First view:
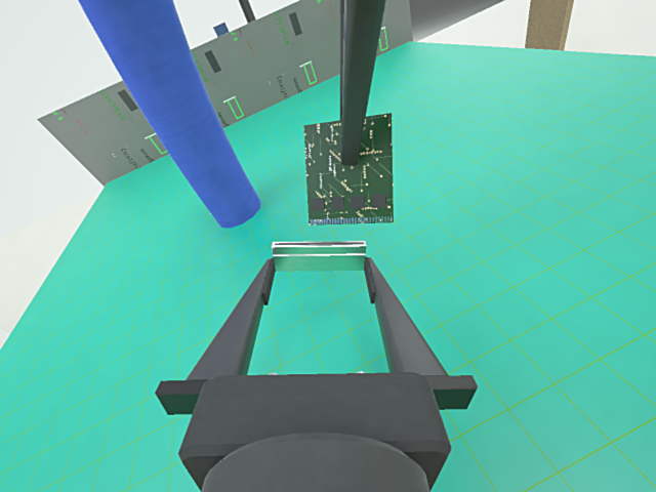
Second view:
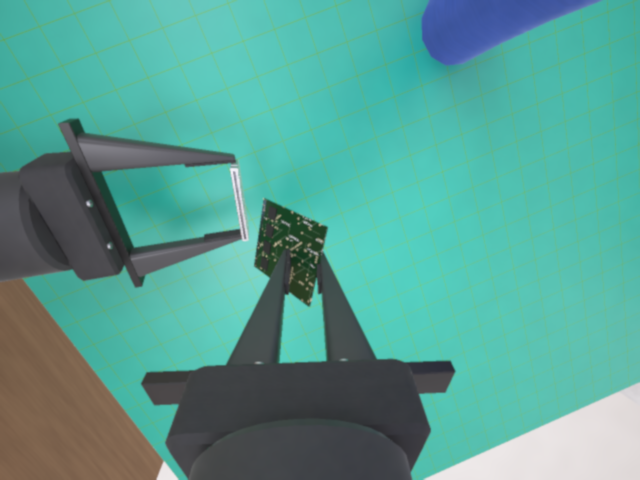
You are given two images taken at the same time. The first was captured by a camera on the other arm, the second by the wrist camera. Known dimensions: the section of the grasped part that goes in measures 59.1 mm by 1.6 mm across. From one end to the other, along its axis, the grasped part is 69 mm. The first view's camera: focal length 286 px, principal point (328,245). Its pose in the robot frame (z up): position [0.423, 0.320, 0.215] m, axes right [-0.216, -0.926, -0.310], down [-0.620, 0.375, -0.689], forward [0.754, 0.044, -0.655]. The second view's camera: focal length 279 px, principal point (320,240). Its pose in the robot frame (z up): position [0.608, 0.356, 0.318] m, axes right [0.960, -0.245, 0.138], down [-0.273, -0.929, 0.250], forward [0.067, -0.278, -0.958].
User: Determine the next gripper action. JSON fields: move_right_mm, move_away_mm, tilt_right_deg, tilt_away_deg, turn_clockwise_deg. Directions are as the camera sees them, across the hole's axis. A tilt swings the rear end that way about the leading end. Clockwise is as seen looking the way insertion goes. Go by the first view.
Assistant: {"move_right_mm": -20.3, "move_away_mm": -13.1, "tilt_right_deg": 3, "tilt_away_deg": -33, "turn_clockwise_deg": -18}
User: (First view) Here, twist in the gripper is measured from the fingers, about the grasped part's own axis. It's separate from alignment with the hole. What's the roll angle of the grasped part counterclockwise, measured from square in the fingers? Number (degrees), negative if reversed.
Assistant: -16
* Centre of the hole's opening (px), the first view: (319,243)
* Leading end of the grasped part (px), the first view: (349,223)
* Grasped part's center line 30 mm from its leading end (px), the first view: (347,179)
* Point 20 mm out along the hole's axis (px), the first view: (318,218)
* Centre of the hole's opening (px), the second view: (240,207)
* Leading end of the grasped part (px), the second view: (259,233)
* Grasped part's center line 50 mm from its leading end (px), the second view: (299,257)
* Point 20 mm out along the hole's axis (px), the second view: (239,219)
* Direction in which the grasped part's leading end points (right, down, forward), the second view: [-0.71, -0.36, 0.61]
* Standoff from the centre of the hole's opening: 7.2 mm
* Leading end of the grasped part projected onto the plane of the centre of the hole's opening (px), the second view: (258,228)
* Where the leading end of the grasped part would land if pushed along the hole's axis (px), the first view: (349,232)
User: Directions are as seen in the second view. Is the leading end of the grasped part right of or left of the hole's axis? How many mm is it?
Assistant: Right, 14.6 mm
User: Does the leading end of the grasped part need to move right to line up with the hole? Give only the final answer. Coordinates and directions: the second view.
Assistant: No
